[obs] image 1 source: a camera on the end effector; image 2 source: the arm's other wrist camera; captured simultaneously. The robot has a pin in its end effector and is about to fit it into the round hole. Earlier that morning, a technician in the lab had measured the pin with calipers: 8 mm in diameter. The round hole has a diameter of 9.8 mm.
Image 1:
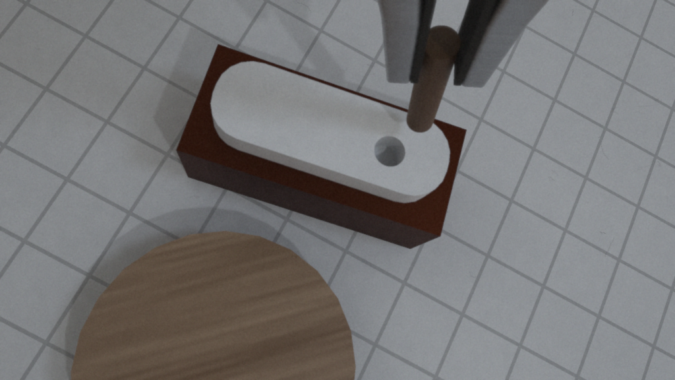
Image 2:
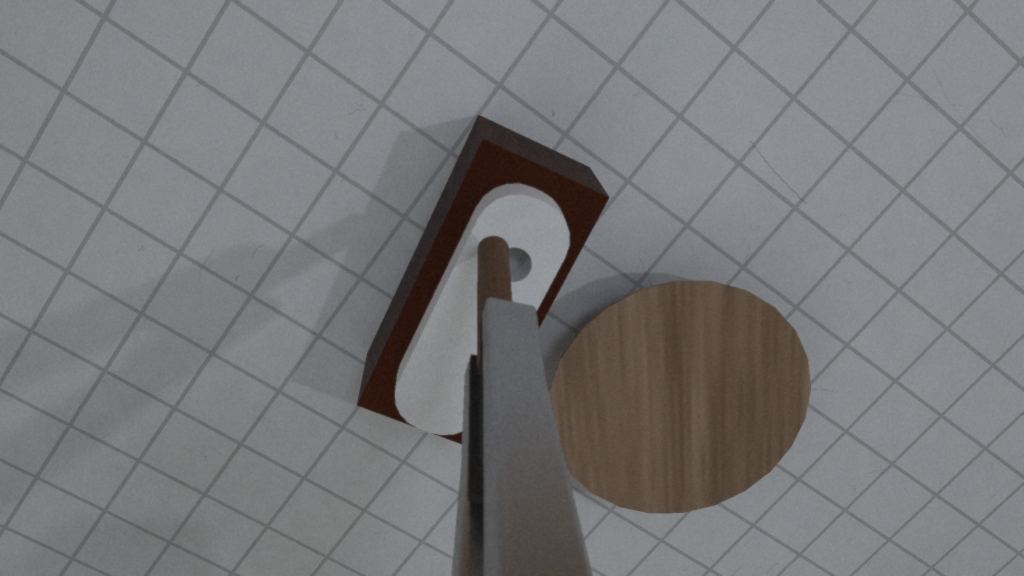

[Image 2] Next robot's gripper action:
Tilt the pin's tail end 3.9° right and 11.0° towards the camera, pivoting on its leading end. Shift the pin 4 mm right and 9 mm away from the camera. Then push it straight in.
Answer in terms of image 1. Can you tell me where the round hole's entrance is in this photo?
[389, 151]
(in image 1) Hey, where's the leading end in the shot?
[419, 119]
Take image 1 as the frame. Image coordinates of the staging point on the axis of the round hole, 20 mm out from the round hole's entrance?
[408, 129]
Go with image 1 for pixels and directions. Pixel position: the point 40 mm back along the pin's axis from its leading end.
[437, 56]
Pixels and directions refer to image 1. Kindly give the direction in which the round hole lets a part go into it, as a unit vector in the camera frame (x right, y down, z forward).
[-0.16, 0.22, 0.96]
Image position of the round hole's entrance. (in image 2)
[513, 264]
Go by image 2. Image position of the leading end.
[493, 249]
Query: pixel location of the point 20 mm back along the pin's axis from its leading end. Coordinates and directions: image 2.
[494, 294]
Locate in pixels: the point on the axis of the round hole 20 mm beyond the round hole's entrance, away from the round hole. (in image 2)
[519, 293]
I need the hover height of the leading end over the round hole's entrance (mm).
10 mm
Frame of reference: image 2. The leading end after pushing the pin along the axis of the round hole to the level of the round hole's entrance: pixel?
[491, 237]
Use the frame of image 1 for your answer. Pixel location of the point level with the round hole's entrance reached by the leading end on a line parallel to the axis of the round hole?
[410, 130]
